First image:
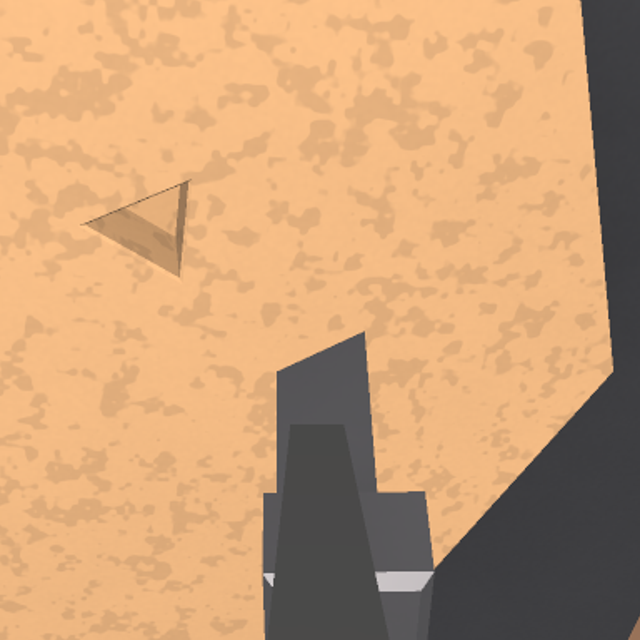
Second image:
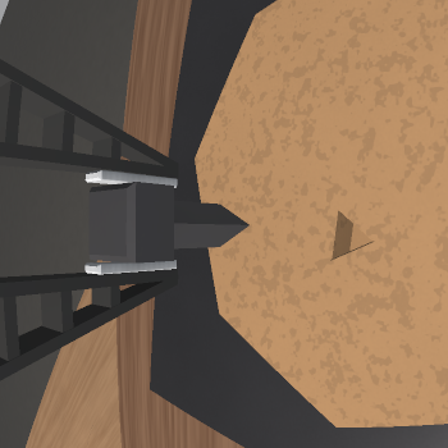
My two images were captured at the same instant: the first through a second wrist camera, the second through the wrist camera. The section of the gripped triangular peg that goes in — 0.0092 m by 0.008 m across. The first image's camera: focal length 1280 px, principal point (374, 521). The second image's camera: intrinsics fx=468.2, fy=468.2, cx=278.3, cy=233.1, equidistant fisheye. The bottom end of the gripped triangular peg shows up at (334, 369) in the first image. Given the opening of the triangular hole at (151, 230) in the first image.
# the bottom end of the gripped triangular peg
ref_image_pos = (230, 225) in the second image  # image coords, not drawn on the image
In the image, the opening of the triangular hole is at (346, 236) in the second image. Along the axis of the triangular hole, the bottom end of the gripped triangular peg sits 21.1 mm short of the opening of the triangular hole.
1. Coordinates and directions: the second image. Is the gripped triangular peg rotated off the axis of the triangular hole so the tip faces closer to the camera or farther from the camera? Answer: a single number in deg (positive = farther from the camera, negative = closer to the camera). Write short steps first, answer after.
Tip at (230, 225)
30 mm back along its center line: (115, 223)
If it were straight, that would be at (104, 221)
The difference has a component of 10.0 px closer to the camera
At about 2.96 px/mm, that's 10.0 / 2.96 = 3.4 mm
Its tail end leans asin(3.4 / 30) = 7° that way, so its tip points farther from the camera
Answer: 7
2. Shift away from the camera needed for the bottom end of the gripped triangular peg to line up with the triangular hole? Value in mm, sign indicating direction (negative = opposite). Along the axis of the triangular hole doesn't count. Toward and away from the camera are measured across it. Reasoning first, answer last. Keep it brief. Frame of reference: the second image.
The second image: tip at (230, 225), triangular hole at (346, 236)
The first image: tip at (334, 369), triangular hole at (151, 230)
Let g be the gap along the axis, d the offset away from the second image's camera, and s the offset downward in the second image
s ≈ -1.9 mm
In the second image it looks 24.2 mm out along the axis: 0.52 g + 0.86 d + 0.01 s = 24.2
In the first image it looks 15.6 mm across the axis (right is positive): 1.0 d + 0.01 s = 15.6
Solving: g = 20.7 mm, d = 15.6 mm
Answer: -15.6
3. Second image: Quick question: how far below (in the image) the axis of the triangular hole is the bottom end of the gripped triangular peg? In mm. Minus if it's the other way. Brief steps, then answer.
Tip at (230, 225), triangular hole at (346, 236)
Gap along the axis ≈ 21.1 mm
Pushed straight in, it lands at (292, 227)
Its miss has a component of 8.1 px up in the image
Scale that way ≈ 4.27 px/mm
Offset = 8.1 / 4.27 = 1.9 mm
Answer: -1.9
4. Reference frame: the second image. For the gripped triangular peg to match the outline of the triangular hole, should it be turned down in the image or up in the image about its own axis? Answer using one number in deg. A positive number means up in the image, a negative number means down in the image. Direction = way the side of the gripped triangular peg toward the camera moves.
-8
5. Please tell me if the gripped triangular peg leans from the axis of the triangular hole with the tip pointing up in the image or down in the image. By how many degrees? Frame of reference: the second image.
0°
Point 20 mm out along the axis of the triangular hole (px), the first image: (161, 355)
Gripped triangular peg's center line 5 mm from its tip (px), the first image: (335, 404)
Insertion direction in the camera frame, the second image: [0.63, 0.01, 0.77]
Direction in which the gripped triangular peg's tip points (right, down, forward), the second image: [0.54, 0.00, 0.84]
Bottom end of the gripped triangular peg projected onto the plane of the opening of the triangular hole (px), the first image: (304, 240)
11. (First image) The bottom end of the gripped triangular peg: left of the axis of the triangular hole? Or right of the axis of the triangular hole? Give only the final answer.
Right
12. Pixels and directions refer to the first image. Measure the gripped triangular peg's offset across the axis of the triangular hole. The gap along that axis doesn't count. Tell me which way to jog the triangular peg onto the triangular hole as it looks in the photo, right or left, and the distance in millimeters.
Left, 15.3 millimeters
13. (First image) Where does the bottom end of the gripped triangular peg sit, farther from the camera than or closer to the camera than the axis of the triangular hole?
Farther
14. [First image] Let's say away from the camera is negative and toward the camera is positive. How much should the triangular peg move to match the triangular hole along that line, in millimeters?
+3.6 mm
